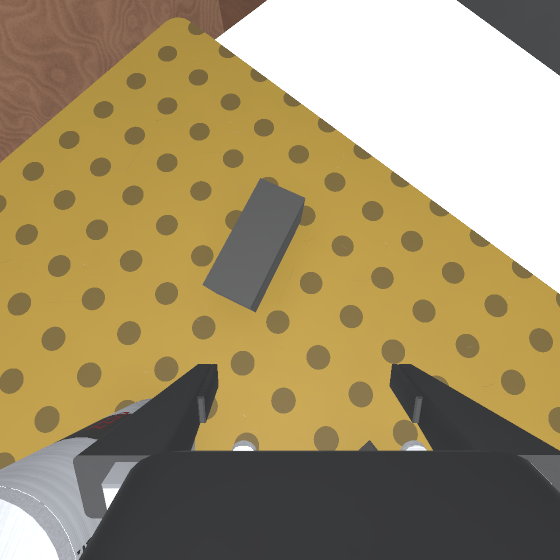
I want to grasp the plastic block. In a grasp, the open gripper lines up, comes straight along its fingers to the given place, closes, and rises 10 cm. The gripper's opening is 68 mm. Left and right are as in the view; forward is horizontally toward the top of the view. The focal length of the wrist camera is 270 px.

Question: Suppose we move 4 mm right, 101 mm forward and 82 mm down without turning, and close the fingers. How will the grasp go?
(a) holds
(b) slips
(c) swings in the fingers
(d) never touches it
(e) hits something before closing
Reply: e

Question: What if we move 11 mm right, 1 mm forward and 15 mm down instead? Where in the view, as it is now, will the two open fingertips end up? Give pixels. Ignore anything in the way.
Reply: [250, 366] and [400, 366]

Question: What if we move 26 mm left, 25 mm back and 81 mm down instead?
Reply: [204, 395] and [305, 395]

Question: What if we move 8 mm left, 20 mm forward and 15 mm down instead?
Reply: [210, 324] and [357, 324]
